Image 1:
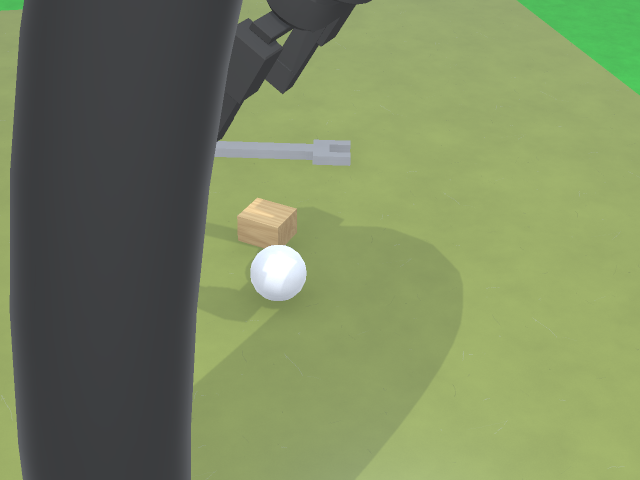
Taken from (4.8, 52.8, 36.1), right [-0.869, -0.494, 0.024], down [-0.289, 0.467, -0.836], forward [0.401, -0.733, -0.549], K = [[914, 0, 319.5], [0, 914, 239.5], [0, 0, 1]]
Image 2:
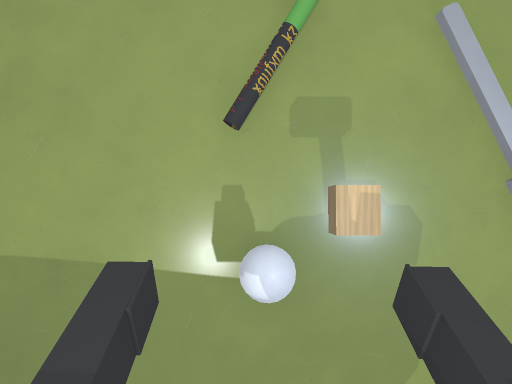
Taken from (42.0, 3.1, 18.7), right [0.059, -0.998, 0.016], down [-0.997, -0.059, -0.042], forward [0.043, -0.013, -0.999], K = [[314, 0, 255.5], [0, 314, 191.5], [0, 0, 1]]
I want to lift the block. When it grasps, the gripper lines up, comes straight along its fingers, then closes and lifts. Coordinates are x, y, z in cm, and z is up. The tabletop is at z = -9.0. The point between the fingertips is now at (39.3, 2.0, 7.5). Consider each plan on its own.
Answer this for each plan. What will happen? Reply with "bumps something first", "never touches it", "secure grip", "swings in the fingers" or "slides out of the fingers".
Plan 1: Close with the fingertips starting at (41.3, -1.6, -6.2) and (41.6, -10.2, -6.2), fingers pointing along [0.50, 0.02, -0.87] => secure grip
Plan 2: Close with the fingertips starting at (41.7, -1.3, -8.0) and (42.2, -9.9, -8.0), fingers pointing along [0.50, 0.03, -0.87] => secure grip
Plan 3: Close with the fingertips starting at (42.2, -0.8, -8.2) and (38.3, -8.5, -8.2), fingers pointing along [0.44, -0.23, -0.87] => slides out of the fingers
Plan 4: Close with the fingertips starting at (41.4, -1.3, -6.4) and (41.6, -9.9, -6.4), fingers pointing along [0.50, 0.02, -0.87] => secure grip
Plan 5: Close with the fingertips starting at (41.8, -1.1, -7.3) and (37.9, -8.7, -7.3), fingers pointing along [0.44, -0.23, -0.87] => slides out of the fingers
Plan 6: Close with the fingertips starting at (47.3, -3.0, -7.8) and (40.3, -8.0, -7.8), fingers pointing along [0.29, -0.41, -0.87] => secure grip
